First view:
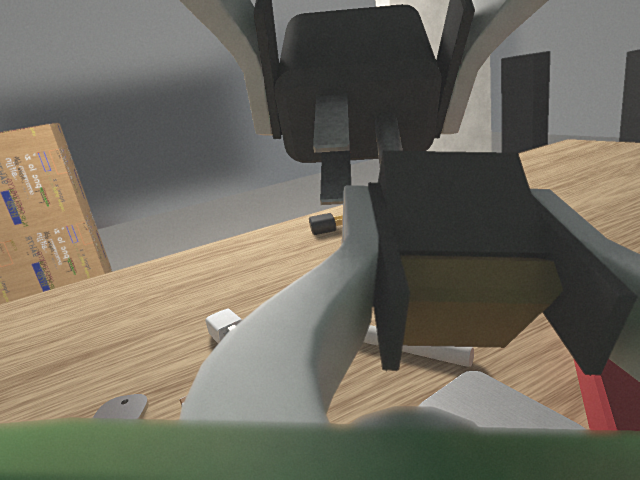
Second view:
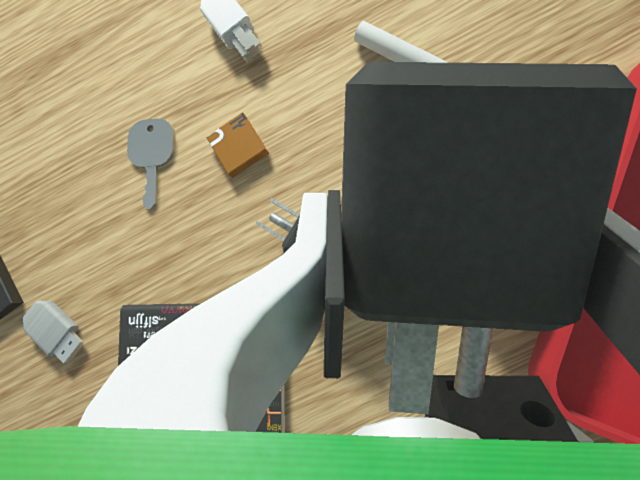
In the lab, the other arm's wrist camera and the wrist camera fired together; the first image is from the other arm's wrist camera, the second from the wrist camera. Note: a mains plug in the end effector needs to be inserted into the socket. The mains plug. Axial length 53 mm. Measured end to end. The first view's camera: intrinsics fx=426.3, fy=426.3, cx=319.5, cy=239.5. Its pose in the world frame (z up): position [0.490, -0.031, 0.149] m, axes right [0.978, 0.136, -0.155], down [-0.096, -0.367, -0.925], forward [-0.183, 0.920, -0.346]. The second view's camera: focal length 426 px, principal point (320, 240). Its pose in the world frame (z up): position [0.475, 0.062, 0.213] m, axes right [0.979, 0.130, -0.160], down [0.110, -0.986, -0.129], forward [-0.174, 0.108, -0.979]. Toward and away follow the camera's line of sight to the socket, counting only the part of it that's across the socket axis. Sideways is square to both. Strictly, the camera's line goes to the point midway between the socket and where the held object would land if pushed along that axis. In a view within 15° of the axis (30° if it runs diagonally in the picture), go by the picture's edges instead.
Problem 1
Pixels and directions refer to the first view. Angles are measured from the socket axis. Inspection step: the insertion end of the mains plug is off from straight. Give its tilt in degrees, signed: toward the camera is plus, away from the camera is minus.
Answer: 9°

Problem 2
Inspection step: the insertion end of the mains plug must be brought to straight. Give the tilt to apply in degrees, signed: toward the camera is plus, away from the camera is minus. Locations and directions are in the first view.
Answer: -9°

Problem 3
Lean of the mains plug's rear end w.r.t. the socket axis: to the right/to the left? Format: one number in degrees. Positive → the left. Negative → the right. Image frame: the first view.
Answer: 2

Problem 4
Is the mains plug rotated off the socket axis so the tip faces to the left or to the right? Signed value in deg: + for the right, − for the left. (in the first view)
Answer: 2

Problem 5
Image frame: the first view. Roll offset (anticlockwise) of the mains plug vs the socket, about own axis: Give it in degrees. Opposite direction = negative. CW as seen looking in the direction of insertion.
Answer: -6
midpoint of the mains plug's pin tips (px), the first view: (361, 176)
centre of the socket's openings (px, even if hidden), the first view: (436, 188)
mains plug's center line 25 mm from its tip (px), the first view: (356, 105)
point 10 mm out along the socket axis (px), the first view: (429, 148)
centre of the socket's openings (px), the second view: (504, 413)
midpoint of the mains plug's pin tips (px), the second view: (433, 388)
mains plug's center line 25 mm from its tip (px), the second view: (449, 257)
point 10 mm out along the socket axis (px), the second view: (517, 372)
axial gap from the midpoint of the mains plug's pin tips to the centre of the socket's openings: 4.2 mm
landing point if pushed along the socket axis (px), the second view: (430, 404)
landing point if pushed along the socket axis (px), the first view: (362, 193)
